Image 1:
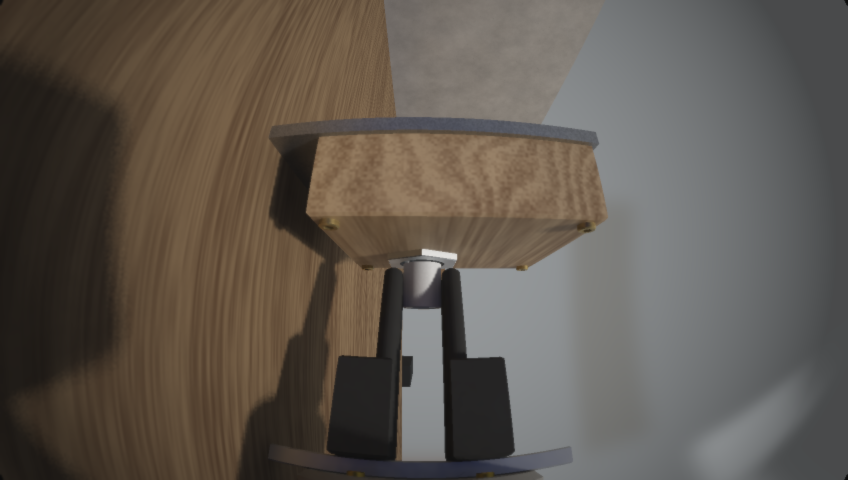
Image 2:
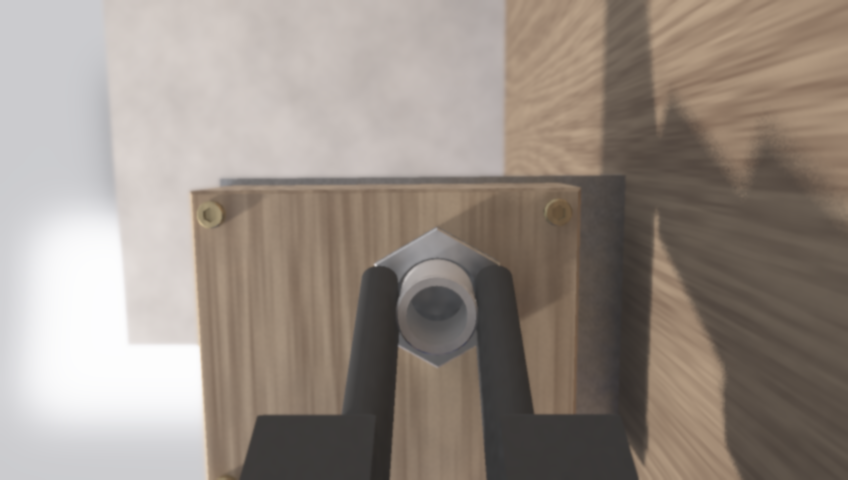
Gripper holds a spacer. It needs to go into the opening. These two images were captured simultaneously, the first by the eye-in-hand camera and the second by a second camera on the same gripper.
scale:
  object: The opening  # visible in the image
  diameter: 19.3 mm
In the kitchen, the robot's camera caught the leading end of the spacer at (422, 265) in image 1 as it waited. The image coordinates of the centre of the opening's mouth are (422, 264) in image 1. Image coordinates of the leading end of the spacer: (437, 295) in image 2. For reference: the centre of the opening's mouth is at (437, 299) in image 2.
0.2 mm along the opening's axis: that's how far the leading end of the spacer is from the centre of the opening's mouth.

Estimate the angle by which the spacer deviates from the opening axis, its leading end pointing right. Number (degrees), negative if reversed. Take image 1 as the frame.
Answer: 0

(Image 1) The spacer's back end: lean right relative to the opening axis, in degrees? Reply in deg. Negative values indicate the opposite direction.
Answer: 0

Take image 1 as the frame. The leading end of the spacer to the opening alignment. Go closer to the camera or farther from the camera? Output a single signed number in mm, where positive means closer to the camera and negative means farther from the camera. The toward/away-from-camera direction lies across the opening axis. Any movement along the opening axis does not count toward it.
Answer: 1
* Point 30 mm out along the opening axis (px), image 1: (421, 333)
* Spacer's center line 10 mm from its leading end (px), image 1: (422, 287)
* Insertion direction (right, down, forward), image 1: [0.01, -0.96, 0.28]
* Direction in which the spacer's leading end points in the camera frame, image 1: [0.00, -0.96, 0.28]
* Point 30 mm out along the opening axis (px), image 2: (437, 336)
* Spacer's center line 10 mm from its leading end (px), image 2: (437, 305)
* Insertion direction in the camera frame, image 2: [0.02, -0.13, 0.99]
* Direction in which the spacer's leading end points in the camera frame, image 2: [0.02, -0.13, 0.99]
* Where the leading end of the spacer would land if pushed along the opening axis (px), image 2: (437, 295)
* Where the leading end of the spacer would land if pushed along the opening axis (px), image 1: (422, 264)

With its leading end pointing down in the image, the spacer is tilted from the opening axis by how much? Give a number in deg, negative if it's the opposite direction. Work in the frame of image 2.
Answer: 0
